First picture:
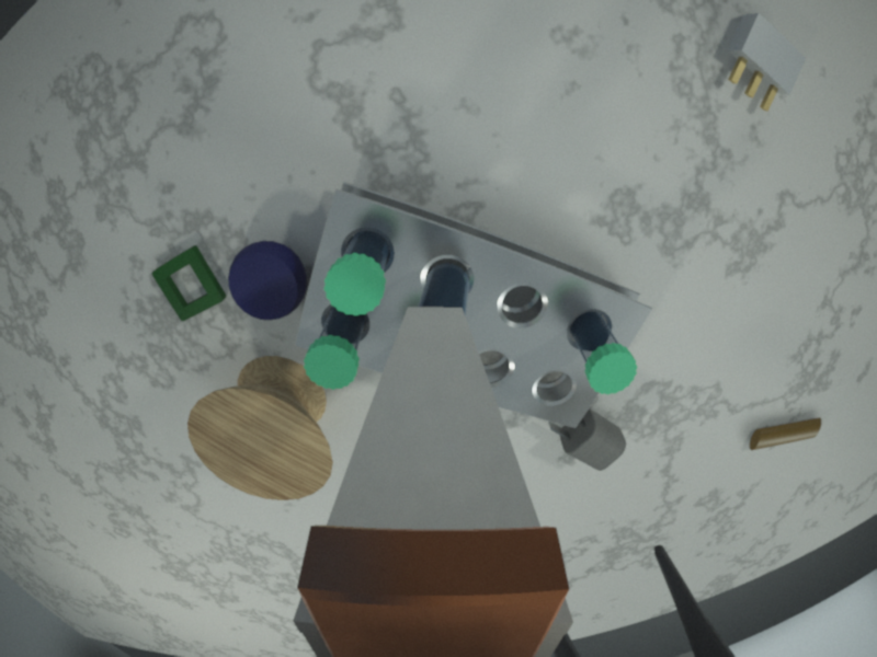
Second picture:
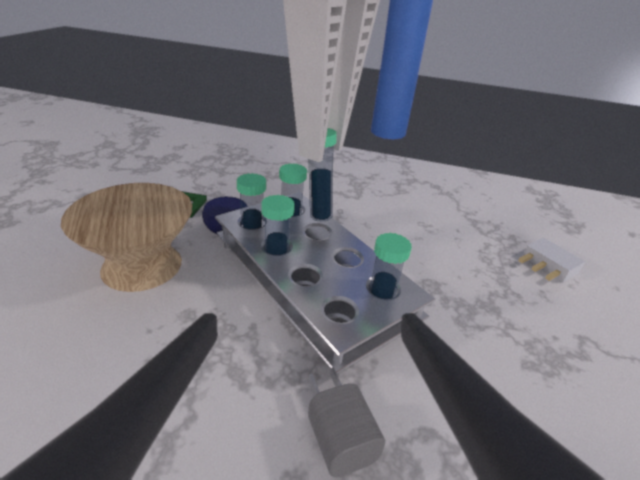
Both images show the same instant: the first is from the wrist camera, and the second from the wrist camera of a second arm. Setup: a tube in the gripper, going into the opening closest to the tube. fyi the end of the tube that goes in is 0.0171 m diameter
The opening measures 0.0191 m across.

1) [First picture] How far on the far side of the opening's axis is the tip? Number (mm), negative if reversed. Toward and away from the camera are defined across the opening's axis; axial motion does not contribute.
-3.9
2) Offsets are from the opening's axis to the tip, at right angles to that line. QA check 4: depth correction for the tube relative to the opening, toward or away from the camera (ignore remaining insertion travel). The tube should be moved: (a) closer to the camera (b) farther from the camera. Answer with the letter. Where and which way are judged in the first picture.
b
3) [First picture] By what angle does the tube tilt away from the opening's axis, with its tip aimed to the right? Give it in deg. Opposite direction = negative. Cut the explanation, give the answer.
6
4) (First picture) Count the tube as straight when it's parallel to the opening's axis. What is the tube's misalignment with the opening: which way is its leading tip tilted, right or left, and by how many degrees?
Right, 6 degrees
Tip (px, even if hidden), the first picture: [448, 282]
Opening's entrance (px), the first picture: [447, 279]
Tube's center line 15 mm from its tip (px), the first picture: [444, 298]
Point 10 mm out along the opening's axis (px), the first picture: [448, 289]
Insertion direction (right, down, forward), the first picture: [0.00, -0.49, 0.87]
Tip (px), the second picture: [321, 216]
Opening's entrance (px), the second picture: [317, 231]
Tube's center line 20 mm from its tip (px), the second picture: [321, 192]
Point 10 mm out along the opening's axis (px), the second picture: [318, 220]
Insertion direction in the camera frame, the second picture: [-0.07, 0.81, 0.58]
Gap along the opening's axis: 11.4 mm
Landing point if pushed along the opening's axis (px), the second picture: [320, 229]
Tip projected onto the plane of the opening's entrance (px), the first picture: [447, 271]
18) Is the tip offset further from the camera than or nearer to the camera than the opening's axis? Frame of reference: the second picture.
Further
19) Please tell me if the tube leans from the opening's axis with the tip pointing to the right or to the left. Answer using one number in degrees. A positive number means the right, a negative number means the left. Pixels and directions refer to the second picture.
5
